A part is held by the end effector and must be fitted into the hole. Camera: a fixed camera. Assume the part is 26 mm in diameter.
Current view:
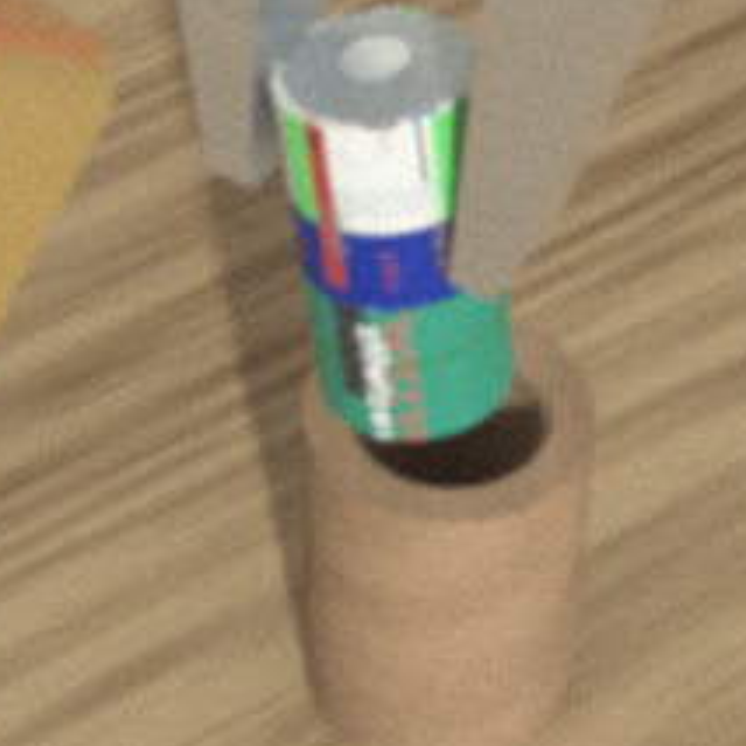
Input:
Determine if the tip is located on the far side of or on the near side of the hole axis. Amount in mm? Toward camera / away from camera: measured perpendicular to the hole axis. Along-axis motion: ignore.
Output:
Near side, 8.8 mm

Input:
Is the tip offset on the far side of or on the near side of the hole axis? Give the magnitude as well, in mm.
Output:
Near side, 8.8 mm

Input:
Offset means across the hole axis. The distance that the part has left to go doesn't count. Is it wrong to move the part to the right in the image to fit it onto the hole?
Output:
No

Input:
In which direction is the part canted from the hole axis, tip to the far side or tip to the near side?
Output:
Near side

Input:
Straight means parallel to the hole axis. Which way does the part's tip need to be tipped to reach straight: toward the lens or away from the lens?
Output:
Away from the lens, by 4°.

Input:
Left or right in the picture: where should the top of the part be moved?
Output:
Right

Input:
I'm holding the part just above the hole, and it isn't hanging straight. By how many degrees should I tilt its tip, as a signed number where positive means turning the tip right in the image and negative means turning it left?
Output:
-7°
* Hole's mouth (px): [449, 409]
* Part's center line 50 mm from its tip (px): [375, 65]
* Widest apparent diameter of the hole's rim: 192 px
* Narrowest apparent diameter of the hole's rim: 140 px
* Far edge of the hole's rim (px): [450, 341]
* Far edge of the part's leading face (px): [421, 309]
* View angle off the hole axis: 43°
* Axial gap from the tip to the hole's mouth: 16.0 mm
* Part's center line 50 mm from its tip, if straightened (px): [425, 82]
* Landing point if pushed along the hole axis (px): [415, 455]
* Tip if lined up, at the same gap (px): [452, 327]
